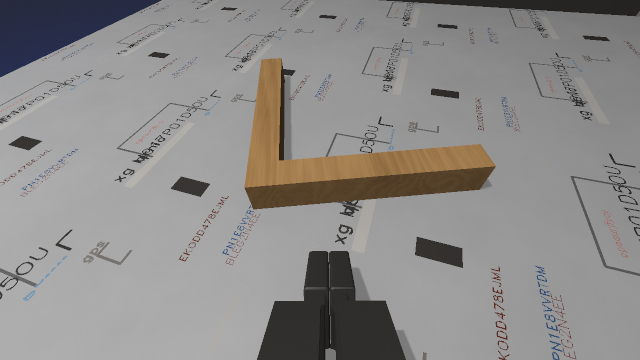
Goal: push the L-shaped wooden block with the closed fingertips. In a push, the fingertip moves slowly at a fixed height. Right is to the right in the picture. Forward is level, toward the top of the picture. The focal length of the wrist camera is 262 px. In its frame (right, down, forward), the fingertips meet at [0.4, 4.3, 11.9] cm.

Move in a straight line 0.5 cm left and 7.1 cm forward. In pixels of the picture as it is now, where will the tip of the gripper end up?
[318, 162]

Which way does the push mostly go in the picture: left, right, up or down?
up

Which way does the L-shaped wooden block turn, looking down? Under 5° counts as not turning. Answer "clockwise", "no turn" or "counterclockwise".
no turn
